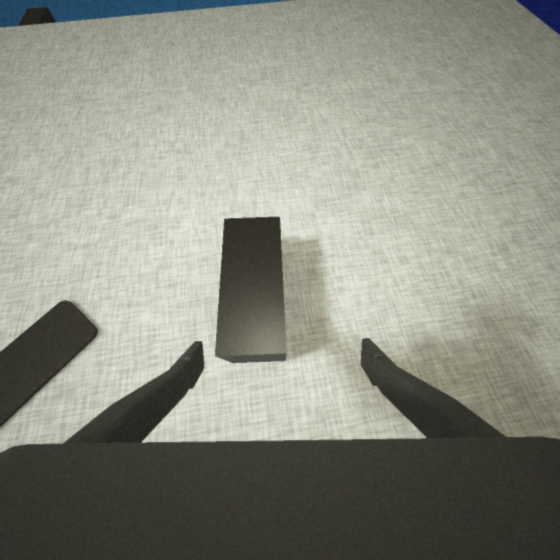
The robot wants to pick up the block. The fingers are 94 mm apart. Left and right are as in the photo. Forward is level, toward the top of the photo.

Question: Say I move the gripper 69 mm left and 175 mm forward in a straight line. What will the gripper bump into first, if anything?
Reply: Nothing
